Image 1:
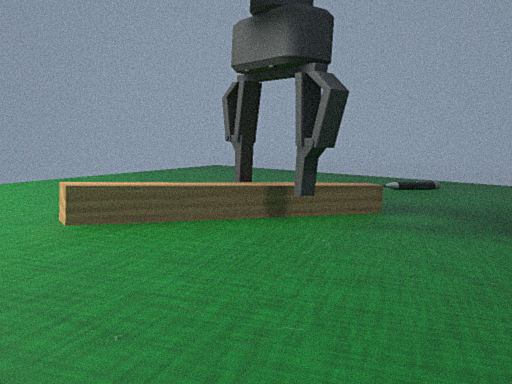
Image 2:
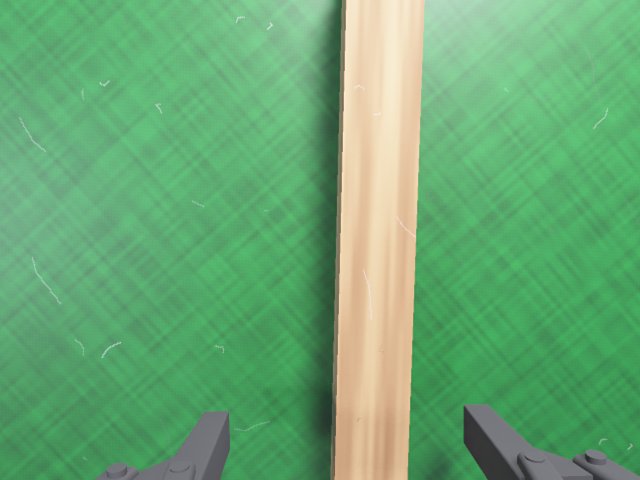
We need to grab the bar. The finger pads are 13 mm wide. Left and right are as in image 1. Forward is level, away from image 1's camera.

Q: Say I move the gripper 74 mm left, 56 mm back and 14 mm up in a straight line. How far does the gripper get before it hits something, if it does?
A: All the way
